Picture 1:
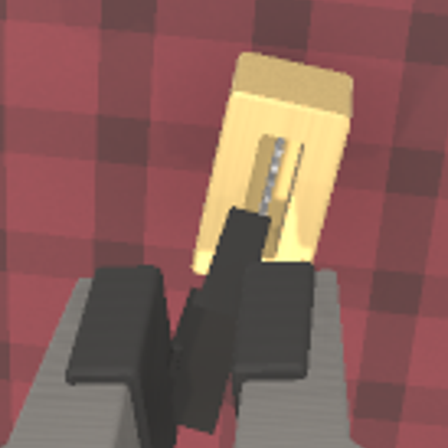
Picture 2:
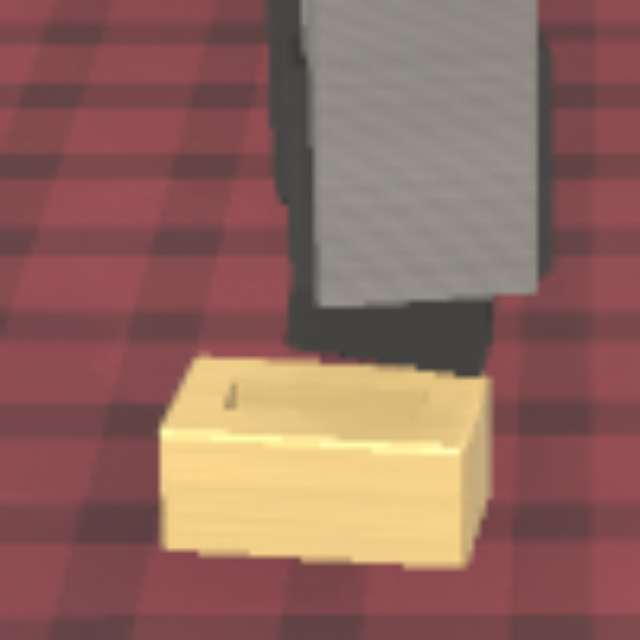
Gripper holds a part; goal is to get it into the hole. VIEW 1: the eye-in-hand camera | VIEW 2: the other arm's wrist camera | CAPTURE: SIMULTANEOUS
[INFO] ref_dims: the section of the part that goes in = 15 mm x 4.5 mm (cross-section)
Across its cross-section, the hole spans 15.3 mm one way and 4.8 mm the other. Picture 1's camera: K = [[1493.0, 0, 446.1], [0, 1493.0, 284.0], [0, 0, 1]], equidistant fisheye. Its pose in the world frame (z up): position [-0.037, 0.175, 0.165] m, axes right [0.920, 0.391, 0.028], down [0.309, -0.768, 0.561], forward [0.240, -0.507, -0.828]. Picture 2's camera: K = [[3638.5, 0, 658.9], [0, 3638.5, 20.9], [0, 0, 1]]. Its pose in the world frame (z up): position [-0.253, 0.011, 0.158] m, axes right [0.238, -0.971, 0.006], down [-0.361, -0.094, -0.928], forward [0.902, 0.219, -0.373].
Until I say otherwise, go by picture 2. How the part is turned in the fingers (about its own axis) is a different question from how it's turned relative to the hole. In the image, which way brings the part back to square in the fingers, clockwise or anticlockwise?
anticlockwise
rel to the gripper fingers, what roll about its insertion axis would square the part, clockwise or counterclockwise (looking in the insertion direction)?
counterclockwise
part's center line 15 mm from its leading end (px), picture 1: (207, 357)
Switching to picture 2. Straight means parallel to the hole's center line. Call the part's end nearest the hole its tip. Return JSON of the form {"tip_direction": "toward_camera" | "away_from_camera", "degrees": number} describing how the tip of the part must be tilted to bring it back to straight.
{"tip_direction": "toward_camera", "degrees": 7}
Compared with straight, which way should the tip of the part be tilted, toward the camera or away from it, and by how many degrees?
Toward the camera, 7°
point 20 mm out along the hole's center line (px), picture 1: (253, 305)
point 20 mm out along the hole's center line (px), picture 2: (318, 161)
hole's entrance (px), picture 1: (268, 199)
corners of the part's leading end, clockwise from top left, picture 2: (296, 318), (491, 350), (481, 382), (284, 350)
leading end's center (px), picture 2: (388, 350)
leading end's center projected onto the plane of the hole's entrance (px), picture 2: (389, 415)
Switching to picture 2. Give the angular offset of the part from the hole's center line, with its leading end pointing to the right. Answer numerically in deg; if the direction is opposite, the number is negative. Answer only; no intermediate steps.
-5
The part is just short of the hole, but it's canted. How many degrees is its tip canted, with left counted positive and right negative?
+5°
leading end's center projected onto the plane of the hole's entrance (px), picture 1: (243, 235)
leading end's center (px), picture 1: (238, 263)
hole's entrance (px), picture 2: (325, 400)
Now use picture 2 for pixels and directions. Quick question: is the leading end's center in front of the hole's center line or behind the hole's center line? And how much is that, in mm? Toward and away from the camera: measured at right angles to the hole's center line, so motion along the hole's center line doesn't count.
in front, 2.7 mm
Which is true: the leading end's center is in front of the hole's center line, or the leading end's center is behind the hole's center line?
in front
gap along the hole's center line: 5.5 mm
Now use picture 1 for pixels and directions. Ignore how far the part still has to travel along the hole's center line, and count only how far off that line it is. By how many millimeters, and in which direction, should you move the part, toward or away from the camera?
5.1 mm toward the camera
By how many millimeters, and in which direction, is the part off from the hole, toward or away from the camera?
5.1 mm away from the camera
